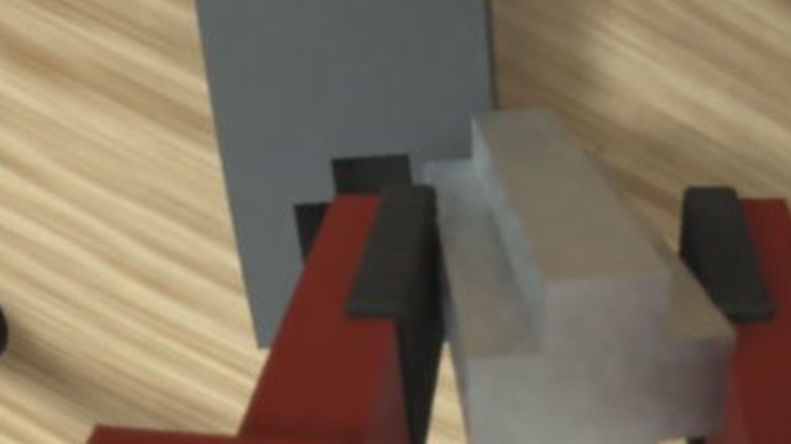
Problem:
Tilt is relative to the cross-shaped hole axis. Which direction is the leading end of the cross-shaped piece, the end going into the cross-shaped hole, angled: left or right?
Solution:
left
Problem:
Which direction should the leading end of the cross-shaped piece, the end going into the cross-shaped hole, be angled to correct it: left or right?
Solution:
right
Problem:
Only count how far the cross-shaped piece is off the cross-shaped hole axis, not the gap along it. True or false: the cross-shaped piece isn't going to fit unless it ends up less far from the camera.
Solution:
False
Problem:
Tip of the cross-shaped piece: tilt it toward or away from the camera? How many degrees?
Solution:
Toward, 3.4°
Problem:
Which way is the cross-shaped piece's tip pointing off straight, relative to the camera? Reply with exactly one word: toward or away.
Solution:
away
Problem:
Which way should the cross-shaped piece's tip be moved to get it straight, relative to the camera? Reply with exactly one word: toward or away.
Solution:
toward
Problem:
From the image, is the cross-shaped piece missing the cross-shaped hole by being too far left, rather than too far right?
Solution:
No
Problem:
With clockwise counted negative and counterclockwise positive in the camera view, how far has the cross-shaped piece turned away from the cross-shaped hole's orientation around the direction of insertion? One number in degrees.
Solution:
-3.0°
